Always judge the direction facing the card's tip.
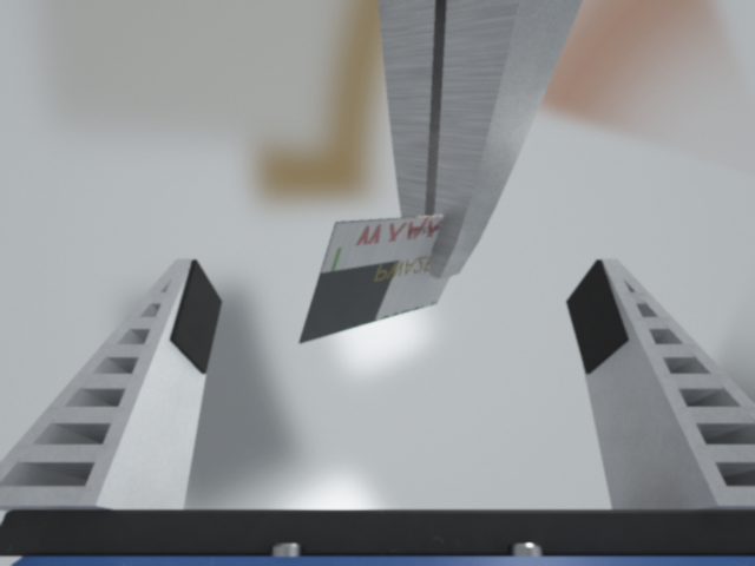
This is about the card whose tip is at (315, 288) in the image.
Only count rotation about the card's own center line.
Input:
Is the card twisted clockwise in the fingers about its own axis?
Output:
Yes
